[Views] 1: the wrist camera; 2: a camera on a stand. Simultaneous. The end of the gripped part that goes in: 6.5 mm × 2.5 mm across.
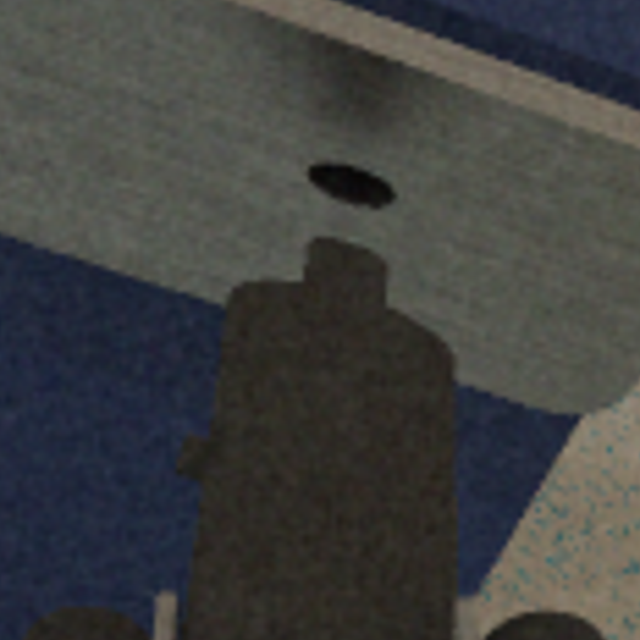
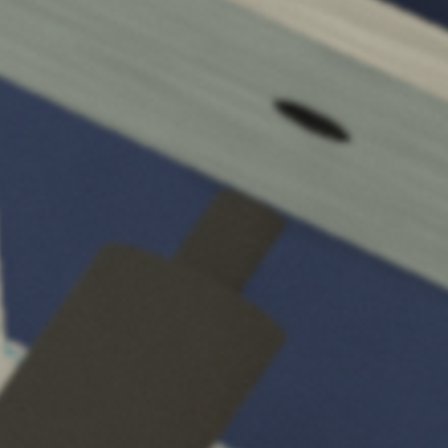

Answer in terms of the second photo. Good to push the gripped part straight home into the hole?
Yes. It's lined up and straight, so push it straight in.
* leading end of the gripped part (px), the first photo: [347, 255]
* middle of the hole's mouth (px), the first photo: [351, 185]
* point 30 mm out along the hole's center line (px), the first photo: [337, 421]
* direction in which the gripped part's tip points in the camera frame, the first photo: [0.04, -0.69, 0.72]
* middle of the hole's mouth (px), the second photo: [312, 121]
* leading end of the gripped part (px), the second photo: [253, 206]
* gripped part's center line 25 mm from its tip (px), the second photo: [96, 432]
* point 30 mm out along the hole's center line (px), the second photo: [126, 387]
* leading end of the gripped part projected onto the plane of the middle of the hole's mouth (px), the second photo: [312, 121]
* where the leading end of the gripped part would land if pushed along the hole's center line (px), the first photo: [351, 186]
